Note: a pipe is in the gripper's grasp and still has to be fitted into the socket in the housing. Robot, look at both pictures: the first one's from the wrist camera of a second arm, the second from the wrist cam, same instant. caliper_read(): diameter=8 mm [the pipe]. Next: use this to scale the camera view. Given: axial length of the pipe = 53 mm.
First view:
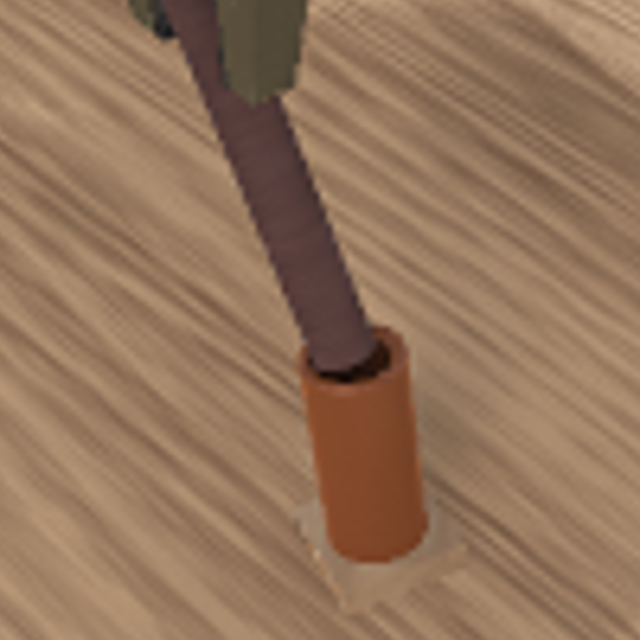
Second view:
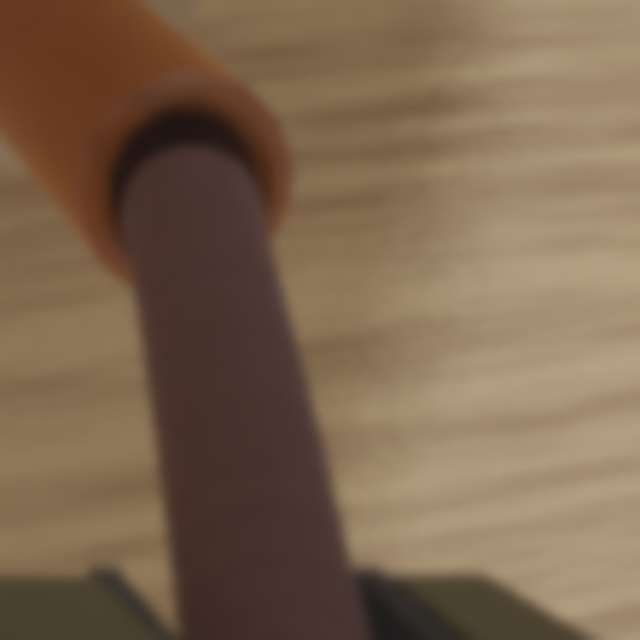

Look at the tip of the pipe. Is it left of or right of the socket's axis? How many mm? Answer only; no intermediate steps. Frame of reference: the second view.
0.0 mm
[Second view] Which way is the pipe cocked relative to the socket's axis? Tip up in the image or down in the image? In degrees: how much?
up, 6°
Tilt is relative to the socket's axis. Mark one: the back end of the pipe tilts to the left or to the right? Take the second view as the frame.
left
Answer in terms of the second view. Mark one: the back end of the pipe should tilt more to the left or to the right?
right
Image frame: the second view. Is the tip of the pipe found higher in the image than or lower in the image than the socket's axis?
lower
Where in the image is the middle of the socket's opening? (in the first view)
(351, 354)
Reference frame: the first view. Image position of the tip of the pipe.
(344, 350)
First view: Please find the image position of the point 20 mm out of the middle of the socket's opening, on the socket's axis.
(332, 215)
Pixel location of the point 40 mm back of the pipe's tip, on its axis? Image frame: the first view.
(224, 55)
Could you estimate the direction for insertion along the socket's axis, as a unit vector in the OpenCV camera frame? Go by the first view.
[0.05, 0.69, 0.72]
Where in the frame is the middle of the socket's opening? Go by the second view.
(188, 188)
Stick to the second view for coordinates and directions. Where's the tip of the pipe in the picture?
(190, 212)
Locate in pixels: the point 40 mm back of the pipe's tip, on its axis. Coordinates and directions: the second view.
(268, 611)
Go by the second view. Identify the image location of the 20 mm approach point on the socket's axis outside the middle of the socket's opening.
(311, 321)
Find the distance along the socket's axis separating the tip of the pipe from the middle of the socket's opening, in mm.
1.1 mm
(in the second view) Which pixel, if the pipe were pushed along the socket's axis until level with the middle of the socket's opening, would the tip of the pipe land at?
(184, 205)
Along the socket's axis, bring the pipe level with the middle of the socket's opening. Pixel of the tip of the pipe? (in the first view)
(345, 357)
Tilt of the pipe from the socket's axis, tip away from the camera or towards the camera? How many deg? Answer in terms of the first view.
towards, 7°
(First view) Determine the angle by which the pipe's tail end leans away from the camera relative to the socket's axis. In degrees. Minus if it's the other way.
7
